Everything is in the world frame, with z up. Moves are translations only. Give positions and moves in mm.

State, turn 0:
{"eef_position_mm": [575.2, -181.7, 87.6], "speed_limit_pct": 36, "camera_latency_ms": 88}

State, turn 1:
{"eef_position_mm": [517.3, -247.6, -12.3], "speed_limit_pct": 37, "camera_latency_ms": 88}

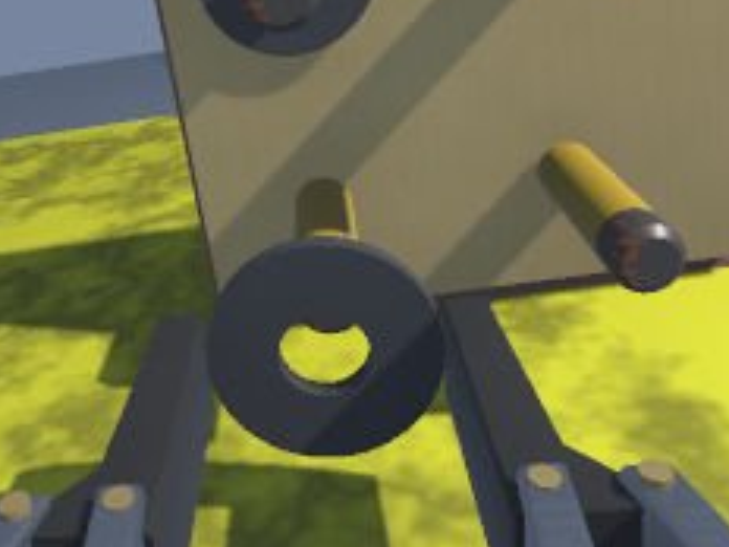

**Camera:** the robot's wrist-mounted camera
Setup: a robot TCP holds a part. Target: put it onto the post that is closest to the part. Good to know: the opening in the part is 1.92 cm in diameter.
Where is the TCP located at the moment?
[517.3, -247.6, -12.3]

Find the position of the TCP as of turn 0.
[575.2, -181.7, 87.6]
